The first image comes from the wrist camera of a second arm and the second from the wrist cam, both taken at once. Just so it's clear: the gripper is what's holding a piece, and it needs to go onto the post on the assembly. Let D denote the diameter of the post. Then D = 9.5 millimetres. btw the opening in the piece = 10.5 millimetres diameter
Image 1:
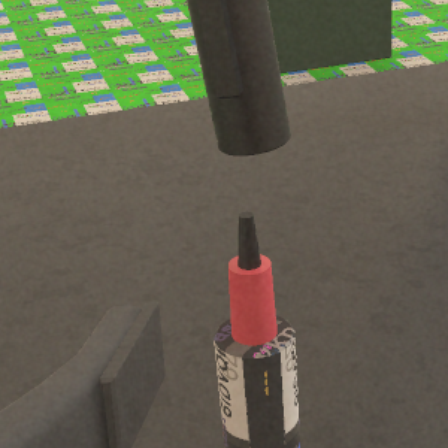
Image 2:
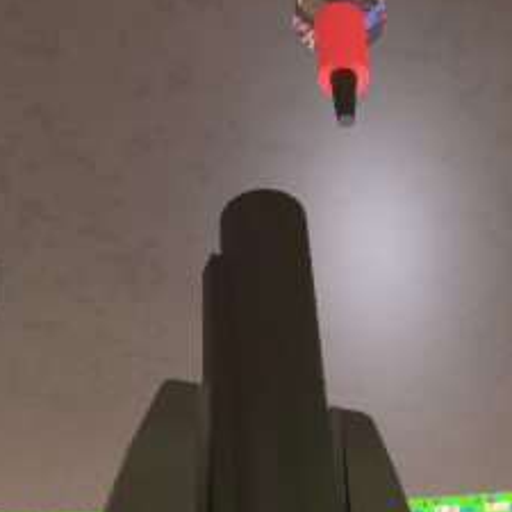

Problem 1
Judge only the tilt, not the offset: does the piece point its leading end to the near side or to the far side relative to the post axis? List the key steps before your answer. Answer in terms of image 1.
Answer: If it were straight, the piece would be seen about 67° from end-on
It's seen about 71° from end-on
Its back end leans 71 - 67 = 4° to the far side, so its leading end points to the near side
=> near side
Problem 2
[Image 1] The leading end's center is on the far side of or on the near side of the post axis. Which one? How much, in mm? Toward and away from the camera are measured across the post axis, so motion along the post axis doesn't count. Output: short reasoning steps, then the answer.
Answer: Image 1: leading end at [254, 142], post at [246, 214]
Image 2: leading end at [263, 220], post at [346, 121]
Let g be the gap along the axis, d the offset away from image 1's camera, and s the offset to the right in image 1
s ≈ 2.5 mm
In image 1 it looks 12.4 mm out along the axis: 0.89 g + 0.45 d = 12.4
In image 2 it looks -13.0 mm across the axis (right is positive): 0.98 d - 0.19 s = -13.0
Solving: g = 20.4 mm, d = -12.8 mm
=> near side, 12.8 mm
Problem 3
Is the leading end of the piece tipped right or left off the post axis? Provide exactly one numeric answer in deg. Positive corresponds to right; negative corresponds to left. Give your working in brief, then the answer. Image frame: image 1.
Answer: Leading end at [254, 142]
20 mm back along its center line: [232, 27]
If it were straight, that would be at [247, 27]
The difference has a component of 15.1 px left
At about 6.17 px/mm, that's 15.1 / 6.17 = 2.4 mm
Its back end leans asin(2.4 / 20) = 7° that way, so its leading end points right
=> 7
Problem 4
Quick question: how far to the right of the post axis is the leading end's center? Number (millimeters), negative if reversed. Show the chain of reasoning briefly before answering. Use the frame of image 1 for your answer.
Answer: Leading end at [254, 142], post at [246, 214]
Gap along the axis ≈ 20.4 mm
Pushed straight on, it lands at [261, 245]
Its miss has a component of 13.4 px right
Scale that way ≈ 5.31 px/mm
Offset = 13.4 / 5.31 = 2.5 mm
=> 2.5
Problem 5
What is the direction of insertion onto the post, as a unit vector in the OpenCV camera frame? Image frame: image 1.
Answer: [0.01, 0.84, 0.54]
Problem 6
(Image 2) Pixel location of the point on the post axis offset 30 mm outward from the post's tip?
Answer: [353, 267]
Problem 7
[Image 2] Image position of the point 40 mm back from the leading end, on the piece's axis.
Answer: [278, 455]
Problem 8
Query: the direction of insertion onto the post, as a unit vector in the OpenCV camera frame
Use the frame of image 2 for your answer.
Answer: [0.02, -0.88, 0.47]
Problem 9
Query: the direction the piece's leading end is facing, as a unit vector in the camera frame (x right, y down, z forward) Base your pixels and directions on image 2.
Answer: [-0.05, -0.82, 0.57]
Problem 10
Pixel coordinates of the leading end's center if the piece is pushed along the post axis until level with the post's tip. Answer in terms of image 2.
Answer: [266, 125]
